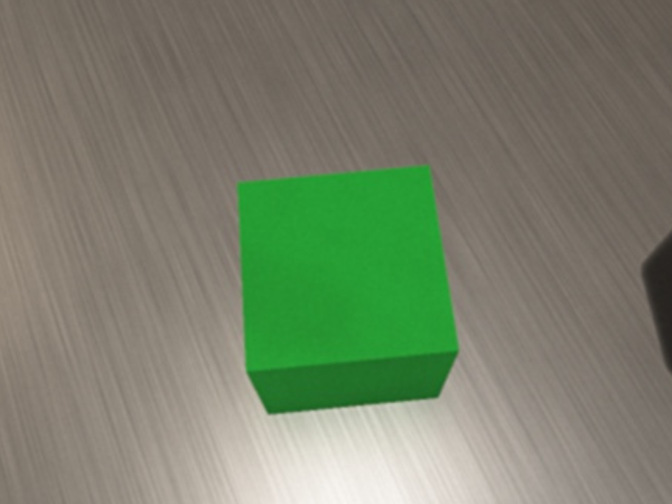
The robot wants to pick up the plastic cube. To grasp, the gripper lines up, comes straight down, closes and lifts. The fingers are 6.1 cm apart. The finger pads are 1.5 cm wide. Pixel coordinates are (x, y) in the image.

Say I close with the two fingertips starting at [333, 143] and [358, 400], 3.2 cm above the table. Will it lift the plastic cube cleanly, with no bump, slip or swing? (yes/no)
yes
